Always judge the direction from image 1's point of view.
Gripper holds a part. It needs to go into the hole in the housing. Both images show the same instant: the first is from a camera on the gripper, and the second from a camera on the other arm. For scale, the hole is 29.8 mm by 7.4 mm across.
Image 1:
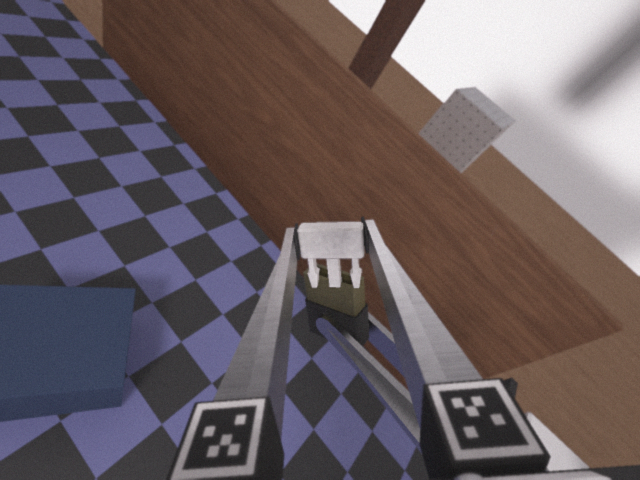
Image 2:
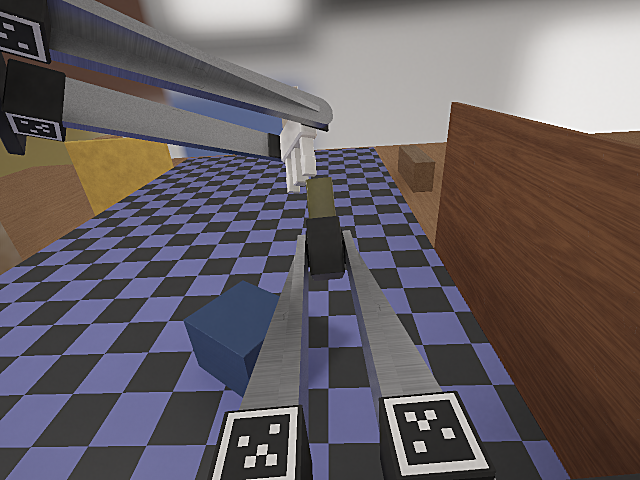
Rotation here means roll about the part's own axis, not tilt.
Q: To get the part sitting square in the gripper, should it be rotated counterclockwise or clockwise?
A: Counterclockwise
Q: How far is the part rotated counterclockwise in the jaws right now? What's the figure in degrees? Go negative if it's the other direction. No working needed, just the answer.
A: -11
